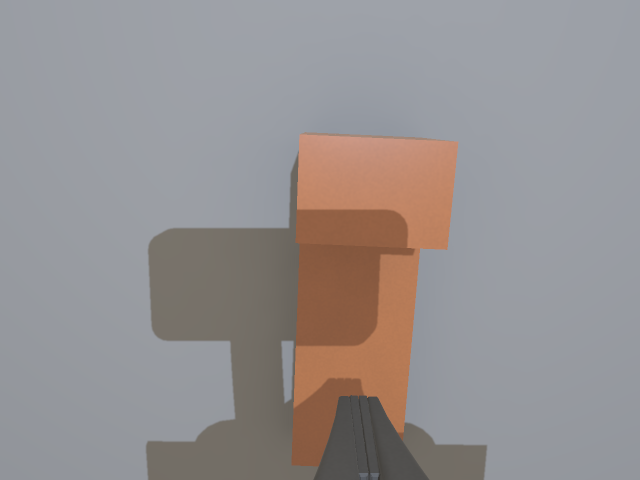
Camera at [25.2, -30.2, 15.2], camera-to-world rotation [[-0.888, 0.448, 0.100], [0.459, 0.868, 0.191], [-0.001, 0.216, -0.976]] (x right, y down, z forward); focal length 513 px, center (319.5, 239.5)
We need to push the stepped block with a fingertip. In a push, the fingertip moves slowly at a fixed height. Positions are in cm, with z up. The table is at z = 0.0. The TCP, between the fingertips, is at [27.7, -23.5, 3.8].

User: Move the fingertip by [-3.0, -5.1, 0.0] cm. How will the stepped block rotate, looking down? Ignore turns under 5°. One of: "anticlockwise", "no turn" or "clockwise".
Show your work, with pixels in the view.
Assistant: The push goes from [357, 422] to [378, 183].
In the view, it goes mostly up.
The center of mass is at [358, 271]. Projected to the push's height, it's at [365, 299].
The push's line passes through the center of mass.
Pushing up, through the center of mass, slides it with almost no turn.
Answer: no turn

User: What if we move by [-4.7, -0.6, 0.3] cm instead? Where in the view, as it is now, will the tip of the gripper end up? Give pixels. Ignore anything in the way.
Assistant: [526, 324]
